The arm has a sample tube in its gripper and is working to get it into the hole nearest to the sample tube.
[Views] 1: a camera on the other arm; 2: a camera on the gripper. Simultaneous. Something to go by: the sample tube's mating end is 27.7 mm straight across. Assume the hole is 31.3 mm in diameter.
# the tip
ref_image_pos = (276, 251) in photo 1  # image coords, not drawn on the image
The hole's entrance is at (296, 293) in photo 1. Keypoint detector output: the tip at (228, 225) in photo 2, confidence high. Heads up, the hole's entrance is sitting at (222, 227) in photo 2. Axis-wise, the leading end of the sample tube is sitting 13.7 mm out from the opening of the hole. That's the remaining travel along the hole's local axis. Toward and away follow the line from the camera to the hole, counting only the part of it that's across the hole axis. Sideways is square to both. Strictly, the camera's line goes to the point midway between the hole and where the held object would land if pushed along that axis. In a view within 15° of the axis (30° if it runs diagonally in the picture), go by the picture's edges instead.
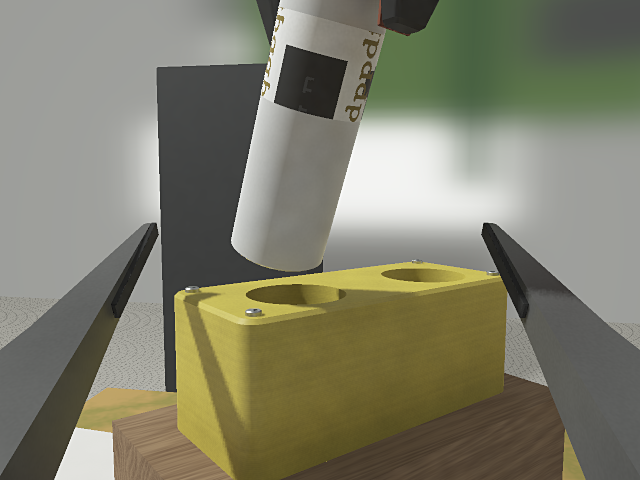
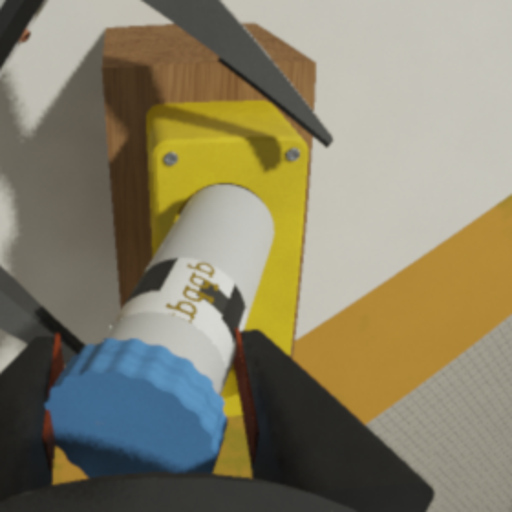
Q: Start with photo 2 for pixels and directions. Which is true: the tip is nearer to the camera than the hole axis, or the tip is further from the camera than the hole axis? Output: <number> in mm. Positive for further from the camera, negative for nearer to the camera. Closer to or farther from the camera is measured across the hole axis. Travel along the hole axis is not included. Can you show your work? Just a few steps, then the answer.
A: Photo 2: tip at (228, 225), hole at (222, 227)
Photo 1: tip at (276, 251), hole at (296, 293)
Let g be the gap along the axis, d the offset away from photo 2's camera, and s the offset to the right in photo 2
s ≈ 2.1 mm
In photo 2 it looks 0.1 mm out along the axis: 0.46 g + 0.89 d - 0.01 s = 0.1
In photo 1 it looks 12.6 mm out along the axis: 0.98 g + 0.16 d + 0.12 s = 12.6
Solving: g = 13.7 mm, d = -7.0 mm
Answer: -7.0
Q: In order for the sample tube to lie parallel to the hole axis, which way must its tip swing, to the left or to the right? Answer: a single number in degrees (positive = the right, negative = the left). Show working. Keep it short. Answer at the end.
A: Tip at (228, 225)
50 mm back along its center line: (183, 322)
If it were straight, that would be at (262, 320)
The difference has a component of 75.3 px to the left
At about 4.29 px/mm, that's 75.3 / 4.29 = 17.6 mm
Its rear end leans asin(17.6 / 50) = 21° that way, so its tip points to the right
Answer: -21
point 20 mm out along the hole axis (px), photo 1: (296, 229)
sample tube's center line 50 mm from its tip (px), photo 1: (316, 84)
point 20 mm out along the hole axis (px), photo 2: (232, 257)
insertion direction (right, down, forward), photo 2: [-0.04, -0.58, 0.81]
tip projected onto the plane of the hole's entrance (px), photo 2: (221, 206)
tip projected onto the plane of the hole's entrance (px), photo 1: (276, 296)
